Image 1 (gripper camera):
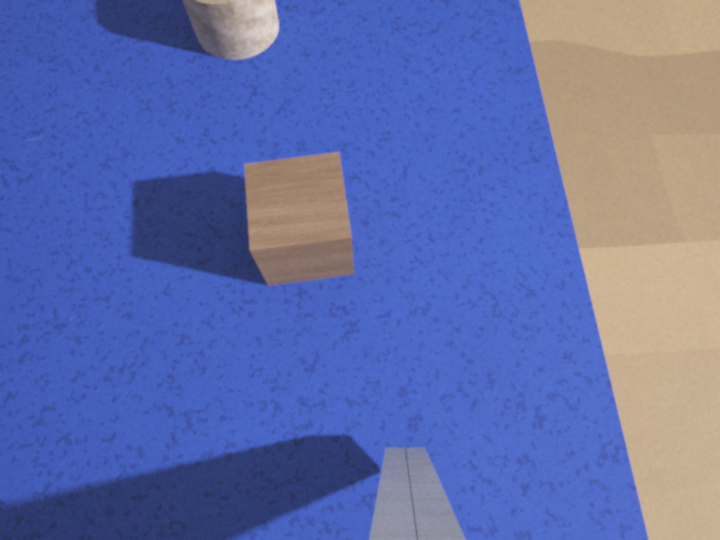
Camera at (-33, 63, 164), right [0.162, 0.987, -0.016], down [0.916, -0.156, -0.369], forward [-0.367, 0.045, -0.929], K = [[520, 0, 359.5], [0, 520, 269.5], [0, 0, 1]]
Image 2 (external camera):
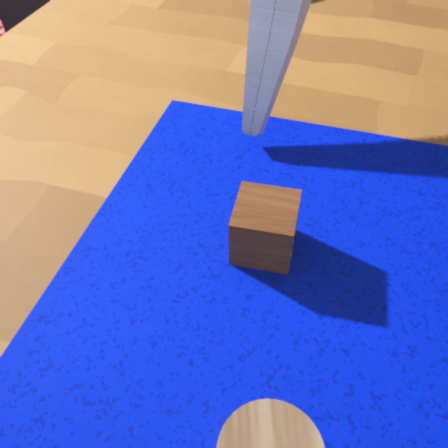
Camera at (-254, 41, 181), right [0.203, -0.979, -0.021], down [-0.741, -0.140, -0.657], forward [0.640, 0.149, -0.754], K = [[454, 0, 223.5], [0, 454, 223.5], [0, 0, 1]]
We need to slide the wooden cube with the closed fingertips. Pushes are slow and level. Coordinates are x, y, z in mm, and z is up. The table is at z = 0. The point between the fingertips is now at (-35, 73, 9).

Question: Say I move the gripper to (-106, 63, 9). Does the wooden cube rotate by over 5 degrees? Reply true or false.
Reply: true

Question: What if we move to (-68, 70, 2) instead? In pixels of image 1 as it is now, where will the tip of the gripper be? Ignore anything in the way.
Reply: (373, 352)
